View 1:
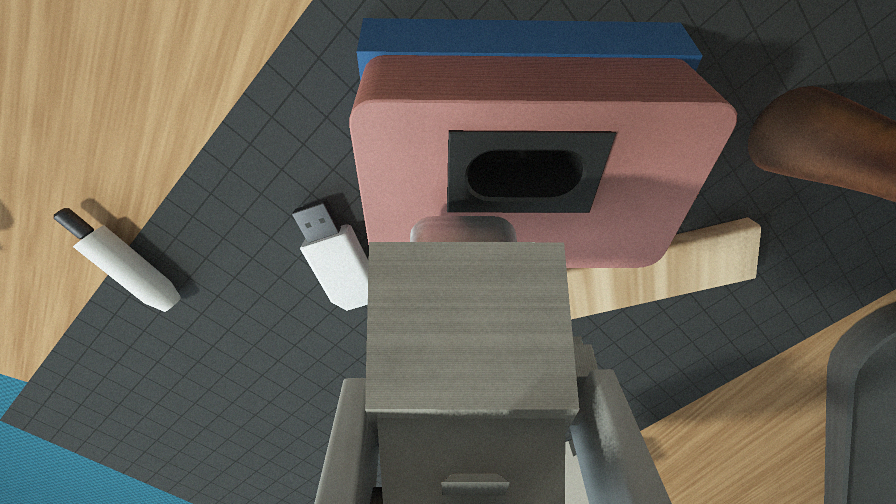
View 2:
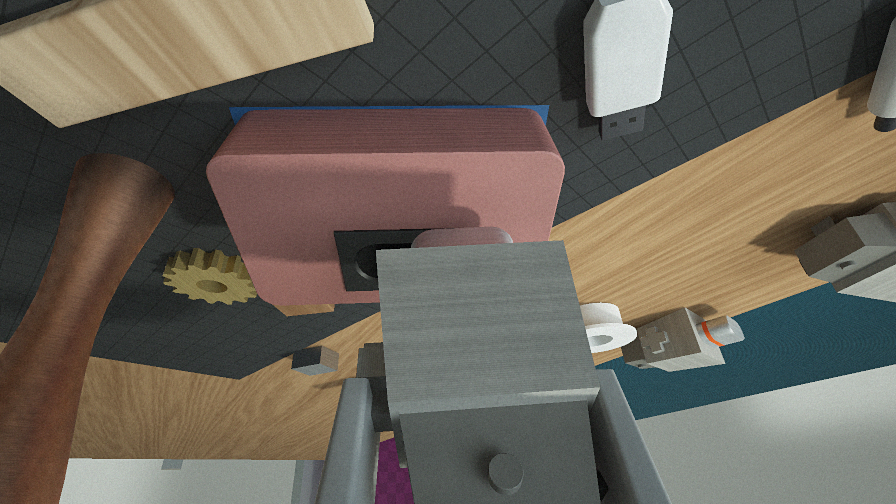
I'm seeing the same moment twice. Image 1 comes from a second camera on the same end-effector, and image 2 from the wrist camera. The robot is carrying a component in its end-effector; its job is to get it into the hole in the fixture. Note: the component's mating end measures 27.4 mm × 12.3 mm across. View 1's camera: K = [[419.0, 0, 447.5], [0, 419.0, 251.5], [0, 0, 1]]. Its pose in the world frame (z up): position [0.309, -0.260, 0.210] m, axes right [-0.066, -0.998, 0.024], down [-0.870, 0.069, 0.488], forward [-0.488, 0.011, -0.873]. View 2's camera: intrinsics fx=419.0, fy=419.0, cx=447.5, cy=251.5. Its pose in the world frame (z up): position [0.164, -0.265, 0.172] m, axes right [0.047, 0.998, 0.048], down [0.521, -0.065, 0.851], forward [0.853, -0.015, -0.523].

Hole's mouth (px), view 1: [525, 176]
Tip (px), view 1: [462, 232]
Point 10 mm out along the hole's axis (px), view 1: [531, 201]
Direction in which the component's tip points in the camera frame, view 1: [0.00, -0.73, 0.68]
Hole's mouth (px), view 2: [406, 263]
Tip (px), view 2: [461, 245]
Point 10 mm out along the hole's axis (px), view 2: [405, 287]
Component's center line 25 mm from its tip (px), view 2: [472, 315]
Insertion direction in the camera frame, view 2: [-0.05, -0.67, 0.74]
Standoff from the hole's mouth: 7 mm
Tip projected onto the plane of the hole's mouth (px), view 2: [459, 228]
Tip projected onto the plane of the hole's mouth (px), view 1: [461, 215]
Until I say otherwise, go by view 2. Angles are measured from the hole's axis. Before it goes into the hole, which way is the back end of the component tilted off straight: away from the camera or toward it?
The back end is tilted 2° toward the camera.
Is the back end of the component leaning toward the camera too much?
Yes
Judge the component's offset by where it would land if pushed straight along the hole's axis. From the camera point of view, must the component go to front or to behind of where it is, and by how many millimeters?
To behind, 12 mm
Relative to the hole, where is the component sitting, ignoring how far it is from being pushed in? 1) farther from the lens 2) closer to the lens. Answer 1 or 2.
2
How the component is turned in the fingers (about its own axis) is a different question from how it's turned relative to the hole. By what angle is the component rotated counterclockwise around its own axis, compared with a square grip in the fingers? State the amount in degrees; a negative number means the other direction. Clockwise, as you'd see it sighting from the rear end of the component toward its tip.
0
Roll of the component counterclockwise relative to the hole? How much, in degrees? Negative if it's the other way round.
1
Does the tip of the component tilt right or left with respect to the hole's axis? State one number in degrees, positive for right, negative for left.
-1
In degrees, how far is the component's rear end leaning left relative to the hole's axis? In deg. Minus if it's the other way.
-1
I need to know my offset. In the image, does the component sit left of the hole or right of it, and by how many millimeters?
Right of it, 16 mm
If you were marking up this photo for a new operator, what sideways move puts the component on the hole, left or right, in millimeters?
Left, 16 mm
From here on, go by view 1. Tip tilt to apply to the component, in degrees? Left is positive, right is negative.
+2°
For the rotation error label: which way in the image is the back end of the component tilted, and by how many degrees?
Left, 2°
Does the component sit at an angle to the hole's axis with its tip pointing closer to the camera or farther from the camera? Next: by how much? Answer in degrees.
2° closer
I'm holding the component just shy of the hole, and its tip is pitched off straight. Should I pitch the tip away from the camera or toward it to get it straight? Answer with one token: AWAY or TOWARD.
AWAY
